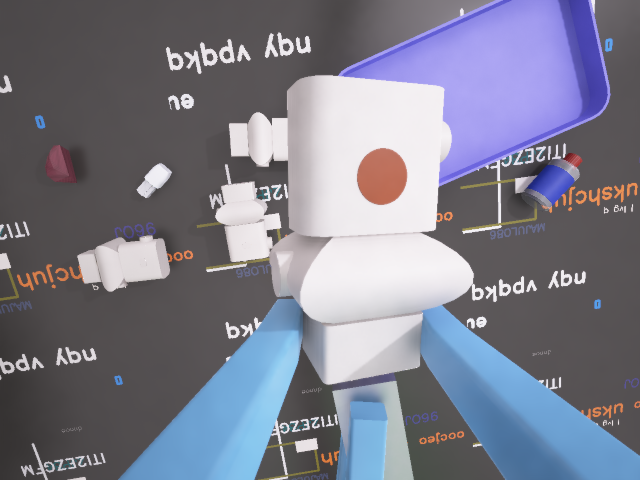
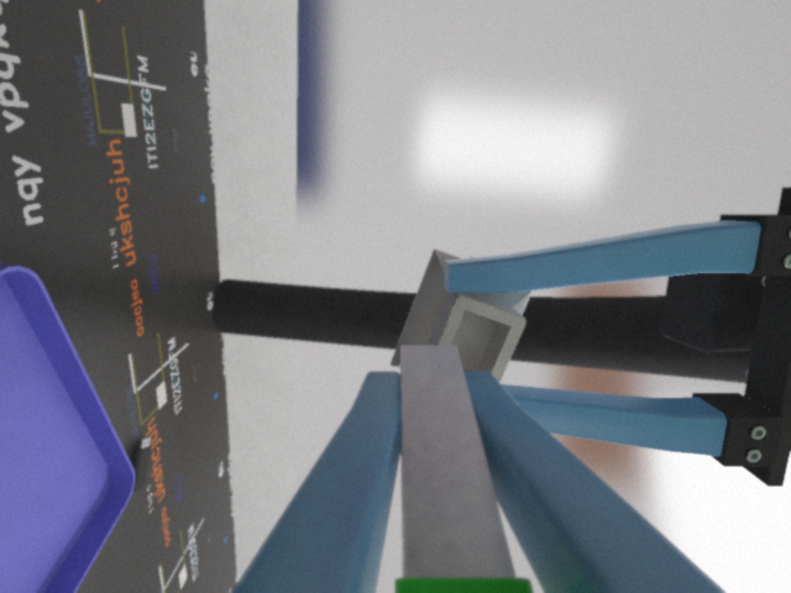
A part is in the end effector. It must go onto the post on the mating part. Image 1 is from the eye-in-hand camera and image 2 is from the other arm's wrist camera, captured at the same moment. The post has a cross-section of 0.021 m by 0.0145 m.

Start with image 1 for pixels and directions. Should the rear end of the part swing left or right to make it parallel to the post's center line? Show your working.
Leading end at [358, 356]
50 mm back along its center line: [362, 185]
If it were straight, that would be at [325, 189]
The difference has a component of 37.0 px right
At about 3.71 px/mm, that's 37.0 / 3.71 = 10.0 mm
Its rear end leans asin(10.0 / 50) = 12° that way, so its leading end points left
Answer: Left

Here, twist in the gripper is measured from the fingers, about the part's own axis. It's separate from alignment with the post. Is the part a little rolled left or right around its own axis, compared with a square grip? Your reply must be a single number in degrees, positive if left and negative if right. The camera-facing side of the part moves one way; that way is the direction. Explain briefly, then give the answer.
Across its leading end, its midline runs from [311, 364] to [401, 349]
Square in the fingers, that would run from [309, 355] to [407, 357]
So it's rolled about 20° right
Answer: -20

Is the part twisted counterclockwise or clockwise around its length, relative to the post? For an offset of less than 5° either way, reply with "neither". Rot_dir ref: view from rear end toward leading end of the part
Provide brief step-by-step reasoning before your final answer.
Across its leading end, its midline runs from [311, 364] to [401, 349]
Matched to the post, that would run from [309, 355] to [407, 357]
So it's rolled about 20° counterclockwise
Answer: Counterclockwise

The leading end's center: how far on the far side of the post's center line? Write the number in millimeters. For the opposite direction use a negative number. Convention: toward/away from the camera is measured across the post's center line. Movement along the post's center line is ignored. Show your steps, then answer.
Image 1: leading end at [358, 356], post at [362, 373]
Image 2: leading end at [474, 350], post at [427, 379]
Let g be the gap along the axis, d the offset away from image 1's camera, and s the offset to the right in image 1
s ≈ -0.2 mm
In image 1 it looks 4.8 mm out along the axis: 0.85 g + 0.53 d = 4.8
In image 2 it looks 15.0 mm across the axis (right is positive): -0.99 d - 0.15 s = 15.0
Solving: g = 15.1 mm, d = -15.1 mm
Answer: -15.1
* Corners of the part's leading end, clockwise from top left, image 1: [301, 346], [383, 333], [422, 367], [324, 386]
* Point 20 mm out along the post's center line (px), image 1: [351, 320]
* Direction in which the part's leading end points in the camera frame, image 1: [0.00, 0.98, 0.18]
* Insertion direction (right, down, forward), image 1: [0.20, 0.96, 0.18]
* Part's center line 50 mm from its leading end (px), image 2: [451, 309]
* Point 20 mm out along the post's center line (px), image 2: [423, 341]
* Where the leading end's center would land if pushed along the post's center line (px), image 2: [484, 379]
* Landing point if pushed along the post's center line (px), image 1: [367, 401]

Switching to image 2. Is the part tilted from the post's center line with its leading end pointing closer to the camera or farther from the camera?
Closer

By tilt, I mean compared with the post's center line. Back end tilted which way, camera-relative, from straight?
Away from the camera.
